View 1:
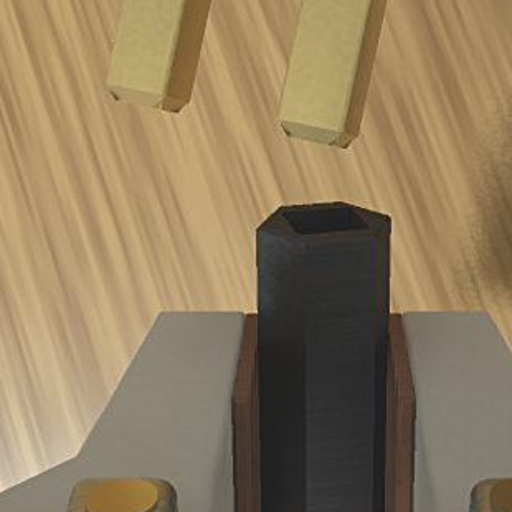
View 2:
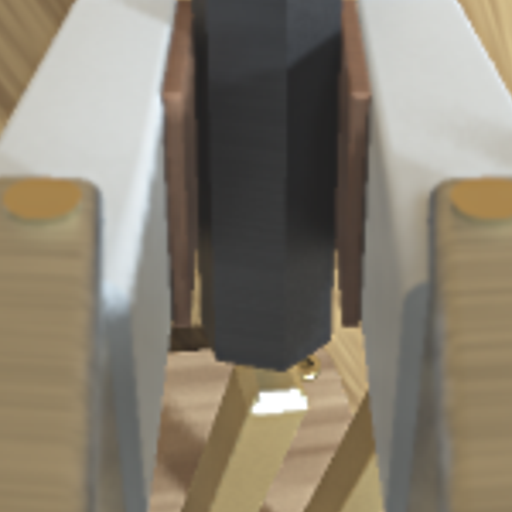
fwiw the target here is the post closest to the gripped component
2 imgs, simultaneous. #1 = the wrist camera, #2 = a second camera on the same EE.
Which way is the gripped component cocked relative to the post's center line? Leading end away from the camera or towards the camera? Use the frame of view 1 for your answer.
Towards
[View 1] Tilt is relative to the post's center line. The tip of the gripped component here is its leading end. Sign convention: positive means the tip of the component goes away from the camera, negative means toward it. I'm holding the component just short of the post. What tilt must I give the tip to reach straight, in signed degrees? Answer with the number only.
15
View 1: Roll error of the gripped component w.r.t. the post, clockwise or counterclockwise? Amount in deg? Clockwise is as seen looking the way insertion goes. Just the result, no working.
Clockwise, 31°
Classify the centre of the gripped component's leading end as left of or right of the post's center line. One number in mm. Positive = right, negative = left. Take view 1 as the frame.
2.3
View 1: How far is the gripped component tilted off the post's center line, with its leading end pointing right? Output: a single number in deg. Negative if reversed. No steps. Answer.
-12
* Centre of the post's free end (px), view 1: x=314, y=142
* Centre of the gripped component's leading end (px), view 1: x=324, y=220
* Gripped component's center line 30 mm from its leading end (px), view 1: x=324, y=508
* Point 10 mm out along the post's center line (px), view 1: x=291, y=250
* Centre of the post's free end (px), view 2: x=274, y=377
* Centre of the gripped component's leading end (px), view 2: x=265, y=332
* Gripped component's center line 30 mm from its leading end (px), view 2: x=265, y=51
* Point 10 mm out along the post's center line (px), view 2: x=297, y=320
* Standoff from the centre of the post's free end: 6.7 mm
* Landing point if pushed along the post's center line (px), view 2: x=250, y=370
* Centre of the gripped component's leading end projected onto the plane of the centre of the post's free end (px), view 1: x=340, y=147
